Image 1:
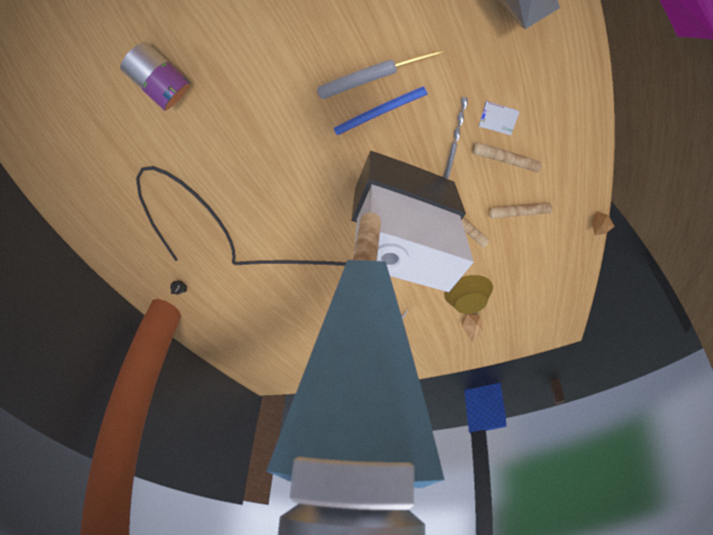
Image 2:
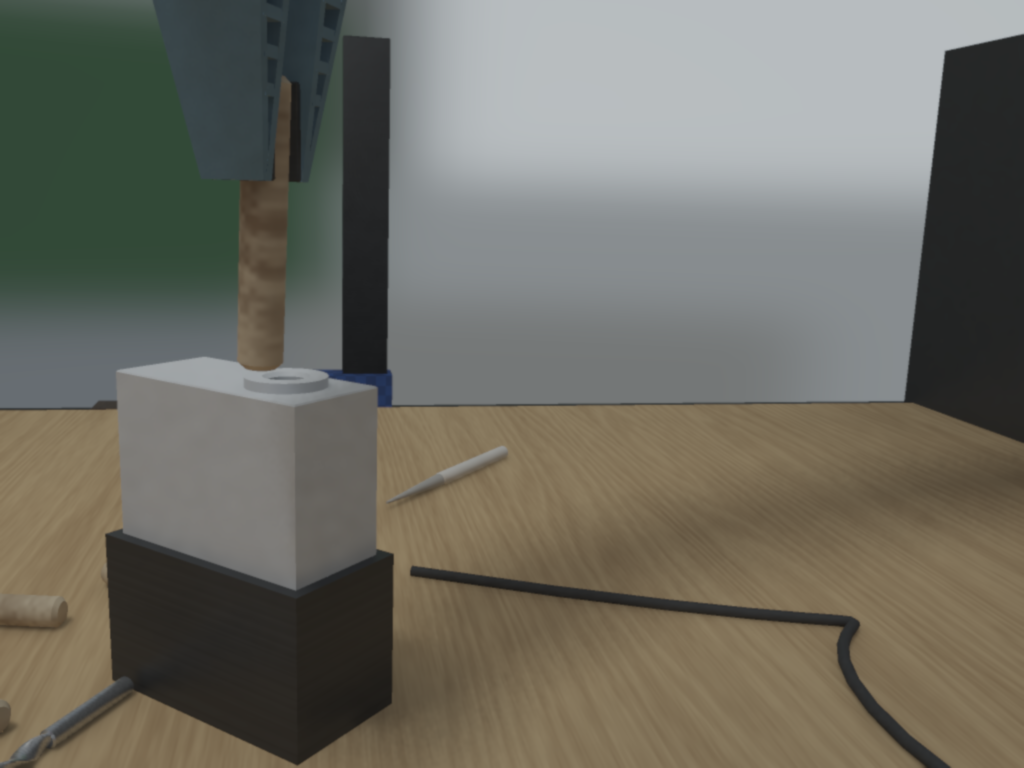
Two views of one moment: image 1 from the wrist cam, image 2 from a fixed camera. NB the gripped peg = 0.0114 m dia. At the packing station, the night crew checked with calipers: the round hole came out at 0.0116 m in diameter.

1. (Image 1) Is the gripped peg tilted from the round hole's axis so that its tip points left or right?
Right

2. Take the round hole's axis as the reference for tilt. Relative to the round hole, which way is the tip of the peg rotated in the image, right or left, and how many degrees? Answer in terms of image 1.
Right, 3 degrees

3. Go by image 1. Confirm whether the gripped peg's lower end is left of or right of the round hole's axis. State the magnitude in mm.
11 mm left

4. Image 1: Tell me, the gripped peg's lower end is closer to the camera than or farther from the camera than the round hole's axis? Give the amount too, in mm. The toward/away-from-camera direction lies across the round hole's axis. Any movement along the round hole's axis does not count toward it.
42 mm closer

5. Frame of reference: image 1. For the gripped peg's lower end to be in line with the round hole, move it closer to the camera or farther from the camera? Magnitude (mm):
42 mm farther

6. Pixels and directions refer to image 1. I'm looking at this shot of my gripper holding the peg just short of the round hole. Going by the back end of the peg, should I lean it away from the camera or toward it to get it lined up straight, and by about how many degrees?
Away from the camera, 3°
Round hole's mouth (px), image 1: (390,260)
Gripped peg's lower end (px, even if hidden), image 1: (371,219)
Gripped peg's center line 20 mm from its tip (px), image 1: (367,242)
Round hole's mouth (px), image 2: (286,375)
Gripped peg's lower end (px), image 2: (260,367)
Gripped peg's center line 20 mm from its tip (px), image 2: (262,289)
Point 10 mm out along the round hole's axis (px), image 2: (285,342)
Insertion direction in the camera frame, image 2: [-0.03, 0.98, 0.19]
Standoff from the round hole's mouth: 10 mm
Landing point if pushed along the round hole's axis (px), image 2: (260,407)
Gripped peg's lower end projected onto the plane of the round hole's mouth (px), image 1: (371,208)

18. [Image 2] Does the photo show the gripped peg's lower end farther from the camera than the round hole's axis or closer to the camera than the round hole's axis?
Closer

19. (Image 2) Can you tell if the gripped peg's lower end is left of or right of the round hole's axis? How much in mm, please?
7 mm left

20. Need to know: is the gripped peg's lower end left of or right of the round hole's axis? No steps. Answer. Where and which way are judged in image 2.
Left
